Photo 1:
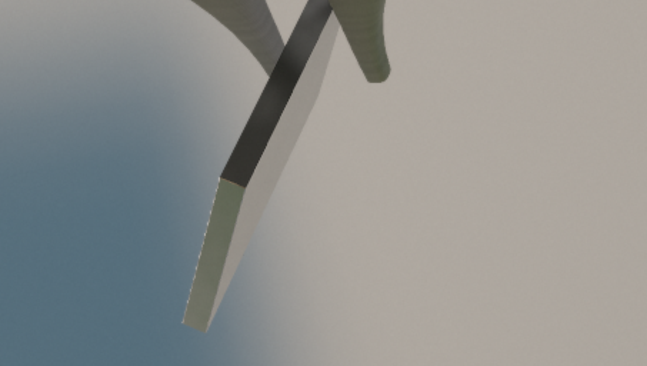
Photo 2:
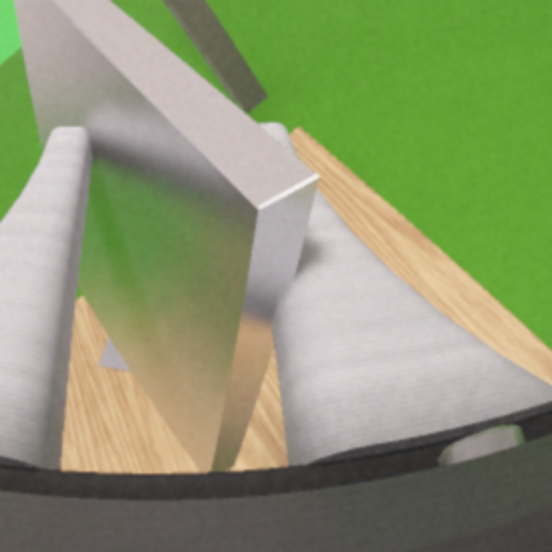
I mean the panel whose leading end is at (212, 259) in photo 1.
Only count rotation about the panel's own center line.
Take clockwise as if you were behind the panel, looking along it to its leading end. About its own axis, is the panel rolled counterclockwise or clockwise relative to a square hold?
Counterclockwise
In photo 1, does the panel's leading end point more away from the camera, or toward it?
Toward
